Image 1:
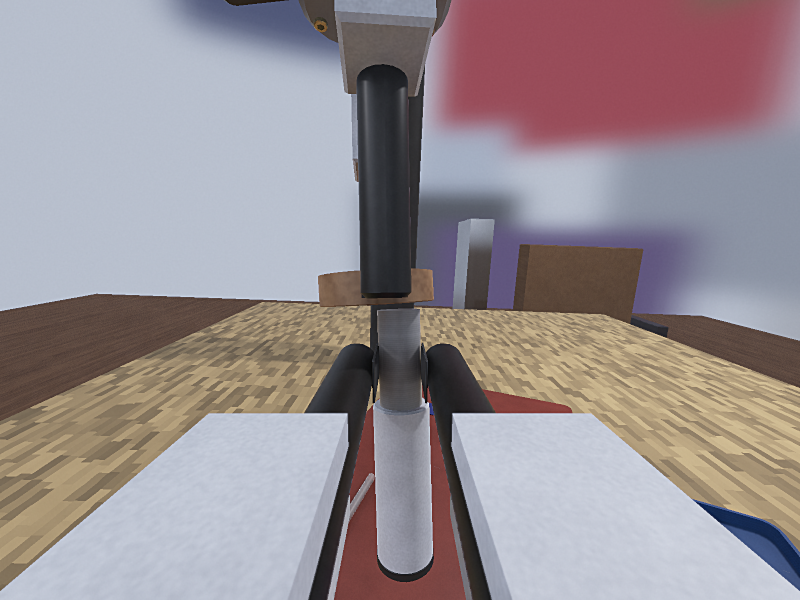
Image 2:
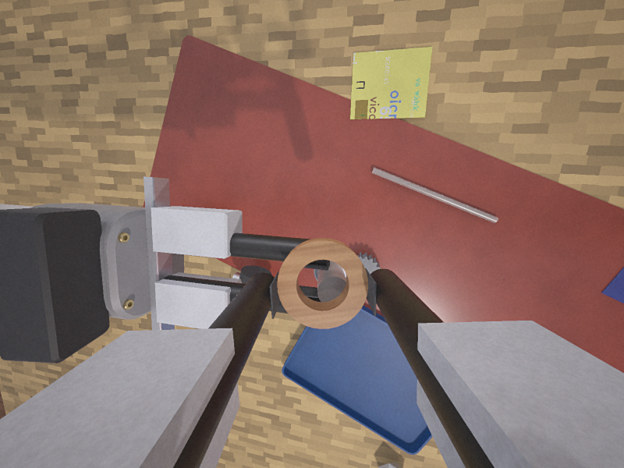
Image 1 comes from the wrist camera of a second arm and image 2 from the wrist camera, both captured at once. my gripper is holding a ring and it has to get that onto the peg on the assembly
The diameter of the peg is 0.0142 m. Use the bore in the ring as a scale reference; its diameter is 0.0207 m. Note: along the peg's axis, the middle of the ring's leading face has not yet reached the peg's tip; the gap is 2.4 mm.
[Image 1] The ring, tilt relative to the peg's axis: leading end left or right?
Right
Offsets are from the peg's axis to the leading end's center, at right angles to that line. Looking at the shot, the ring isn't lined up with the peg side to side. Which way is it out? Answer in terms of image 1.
Left
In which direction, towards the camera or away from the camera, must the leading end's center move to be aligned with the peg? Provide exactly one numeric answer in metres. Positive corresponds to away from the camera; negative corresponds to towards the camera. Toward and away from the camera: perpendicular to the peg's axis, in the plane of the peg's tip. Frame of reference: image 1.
0.005
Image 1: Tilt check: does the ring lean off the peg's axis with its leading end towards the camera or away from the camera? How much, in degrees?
Towards, 0.4°
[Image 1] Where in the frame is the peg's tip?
(398, 309)
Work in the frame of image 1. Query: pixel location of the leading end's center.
(377, 303)
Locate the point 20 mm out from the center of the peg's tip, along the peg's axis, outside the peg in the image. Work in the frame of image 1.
(396, 249)
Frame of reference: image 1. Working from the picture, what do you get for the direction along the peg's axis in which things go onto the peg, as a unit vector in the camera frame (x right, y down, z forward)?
[0.03, 1.00, 0.02]
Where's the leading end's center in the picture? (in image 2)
(322, 278)
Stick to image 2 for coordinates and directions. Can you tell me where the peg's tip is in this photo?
(333, 292)
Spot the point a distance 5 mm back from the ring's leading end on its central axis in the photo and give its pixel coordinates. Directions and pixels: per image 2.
(322, 282)
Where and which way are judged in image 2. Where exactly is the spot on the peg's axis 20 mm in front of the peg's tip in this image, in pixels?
(336, 312)
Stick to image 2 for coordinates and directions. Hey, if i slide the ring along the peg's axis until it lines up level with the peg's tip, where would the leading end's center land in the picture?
(322, 277)
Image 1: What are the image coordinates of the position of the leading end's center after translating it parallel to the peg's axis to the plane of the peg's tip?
(377, 311)
